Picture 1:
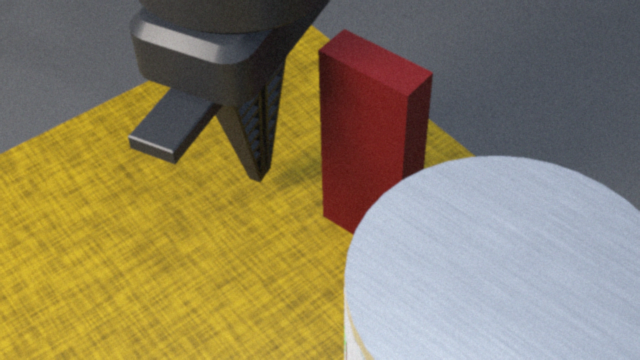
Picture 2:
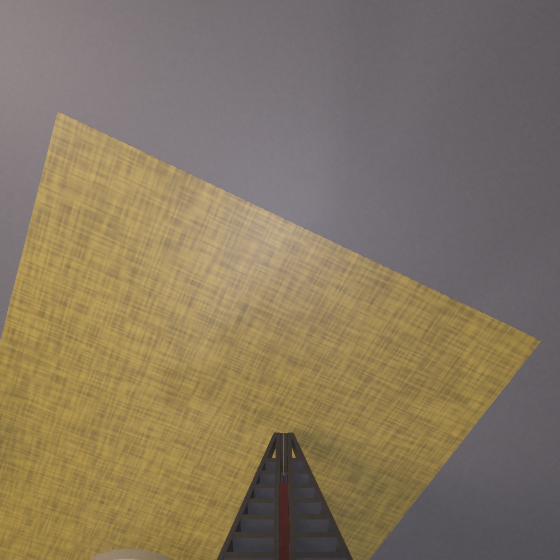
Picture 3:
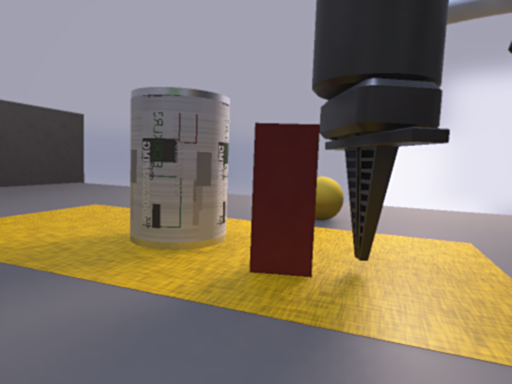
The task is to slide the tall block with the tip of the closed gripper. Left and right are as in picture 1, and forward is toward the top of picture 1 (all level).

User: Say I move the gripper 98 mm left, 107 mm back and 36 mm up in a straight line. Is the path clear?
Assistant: Yes.
